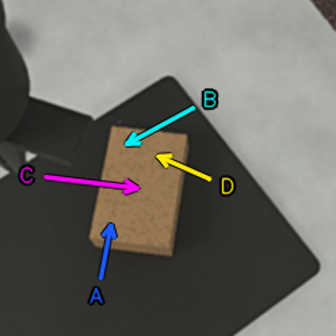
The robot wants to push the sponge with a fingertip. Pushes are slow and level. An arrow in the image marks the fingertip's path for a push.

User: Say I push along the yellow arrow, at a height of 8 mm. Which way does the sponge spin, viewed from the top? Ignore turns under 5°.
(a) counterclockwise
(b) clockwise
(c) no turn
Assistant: a
